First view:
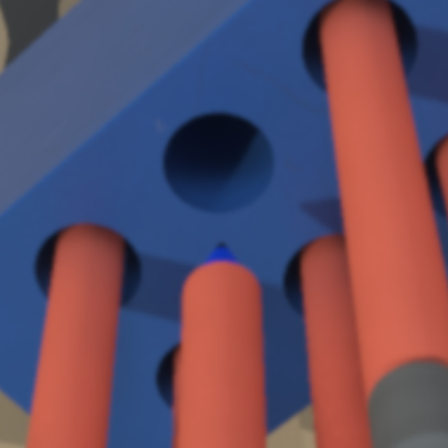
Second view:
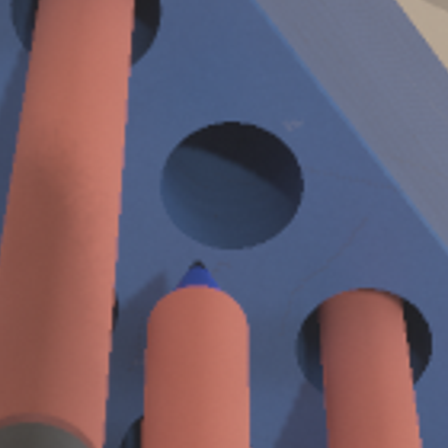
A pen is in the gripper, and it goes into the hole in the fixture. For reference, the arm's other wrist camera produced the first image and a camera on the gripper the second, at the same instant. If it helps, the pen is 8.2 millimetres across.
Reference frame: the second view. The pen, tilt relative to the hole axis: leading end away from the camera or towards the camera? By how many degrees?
0.0°
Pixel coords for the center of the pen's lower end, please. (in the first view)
(221, 245)
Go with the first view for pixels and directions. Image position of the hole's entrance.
(218, 163)
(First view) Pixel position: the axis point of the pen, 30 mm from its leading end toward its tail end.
(222, 398)
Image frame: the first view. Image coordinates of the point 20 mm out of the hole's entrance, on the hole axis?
(218, 248)
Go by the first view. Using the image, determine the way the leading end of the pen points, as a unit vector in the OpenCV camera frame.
[-0.01, -0.57, 0.82]
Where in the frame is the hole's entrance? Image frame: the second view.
(231, 186)
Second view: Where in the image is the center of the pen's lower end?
(198, 264)
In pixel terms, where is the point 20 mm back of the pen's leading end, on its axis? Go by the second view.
(196, 390)
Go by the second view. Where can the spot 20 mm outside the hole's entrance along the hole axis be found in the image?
(233, 299)
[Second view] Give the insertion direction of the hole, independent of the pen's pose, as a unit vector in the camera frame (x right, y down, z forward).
[-0.01, -0.57, 0.82]
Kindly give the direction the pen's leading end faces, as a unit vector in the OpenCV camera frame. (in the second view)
[-0.01, -0.57, 0.82]
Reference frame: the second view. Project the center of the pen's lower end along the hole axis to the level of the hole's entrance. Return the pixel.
(198, 187)
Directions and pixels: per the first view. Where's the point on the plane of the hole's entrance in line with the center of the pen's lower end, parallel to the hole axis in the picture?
(221, 186)
